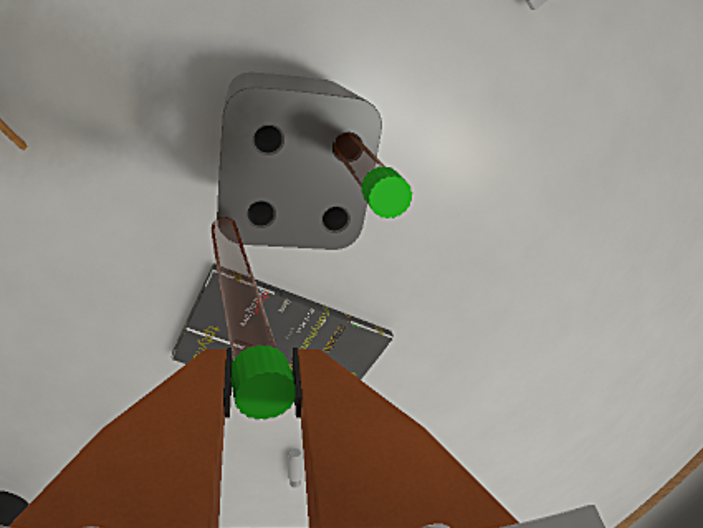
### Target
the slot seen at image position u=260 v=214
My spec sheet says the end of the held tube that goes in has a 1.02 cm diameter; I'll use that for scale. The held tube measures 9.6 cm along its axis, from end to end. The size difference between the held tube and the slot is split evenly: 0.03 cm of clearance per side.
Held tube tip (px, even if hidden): x=223, y=228
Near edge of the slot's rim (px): x=260, y=202
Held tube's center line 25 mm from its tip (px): x=230, y=254
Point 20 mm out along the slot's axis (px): x=263, y=236
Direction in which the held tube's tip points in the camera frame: [-0.19, -0.46, 0.87]
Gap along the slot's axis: 7.1 mm
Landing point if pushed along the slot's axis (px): x=224, y=220
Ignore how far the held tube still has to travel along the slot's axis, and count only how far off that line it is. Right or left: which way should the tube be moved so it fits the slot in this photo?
right
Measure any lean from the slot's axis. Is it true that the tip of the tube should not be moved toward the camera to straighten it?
No
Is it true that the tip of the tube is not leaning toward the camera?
Yes
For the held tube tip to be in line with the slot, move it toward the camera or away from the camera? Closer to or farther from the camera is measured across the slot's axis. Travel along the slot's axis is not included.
Toward
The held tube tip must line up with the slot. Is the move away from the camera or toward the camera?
Toward
